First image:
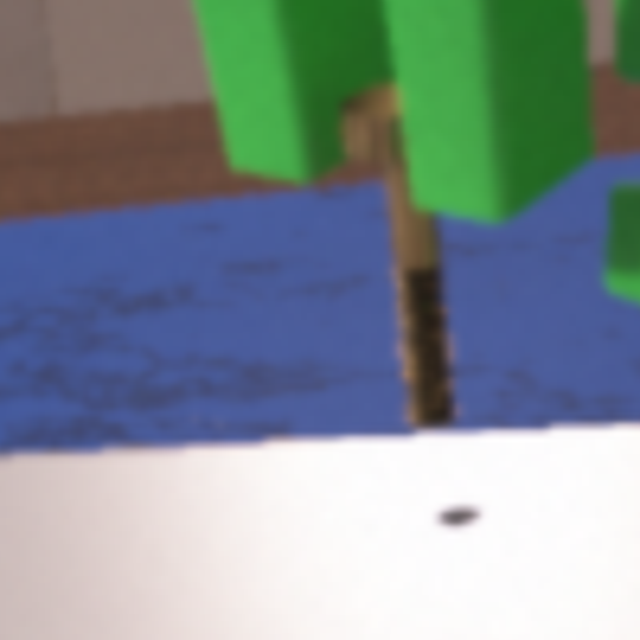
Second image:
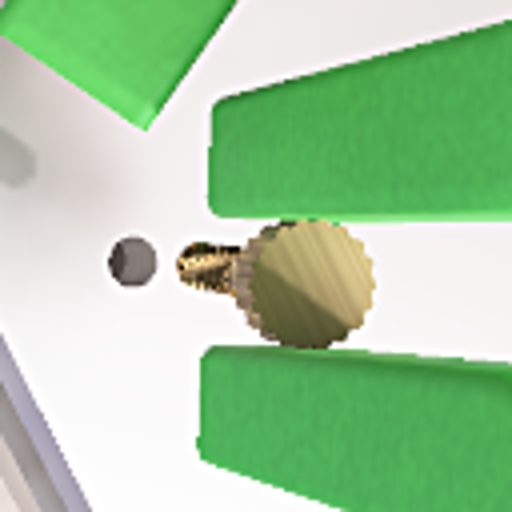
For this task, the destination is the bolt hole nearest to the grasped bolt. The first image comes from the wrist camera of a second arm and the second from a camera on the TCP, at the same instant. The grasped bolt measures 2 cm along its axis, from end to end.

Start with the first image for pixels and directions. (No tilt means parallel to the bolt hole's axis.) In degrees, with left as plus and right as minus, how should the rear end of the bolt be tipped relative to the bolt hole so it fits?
+2°

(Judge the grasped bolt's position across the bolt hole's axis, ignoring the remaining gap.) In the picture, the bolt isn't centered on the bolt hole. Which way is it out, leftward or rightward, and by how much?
Leftward, 0.8 mm

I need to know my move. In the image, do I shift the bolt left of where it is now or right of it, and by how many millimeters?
Right of it, 0.8 mm

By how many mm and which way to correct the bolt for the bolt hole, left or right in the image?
0.8 mm right

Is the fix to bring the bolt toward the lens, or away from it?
Away from the lens, 1.0 mm.

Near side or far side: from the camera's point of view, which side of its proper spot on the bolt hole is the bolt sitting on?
Near side

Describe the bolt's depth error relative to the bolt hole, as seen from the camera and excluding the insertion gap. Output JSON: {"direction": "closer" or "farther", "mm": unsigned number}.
{"direction": "closer", "mm": 1.0}

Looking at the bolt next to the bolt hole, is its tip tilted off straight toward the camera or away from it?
Its tip is tilted off toward the camera.
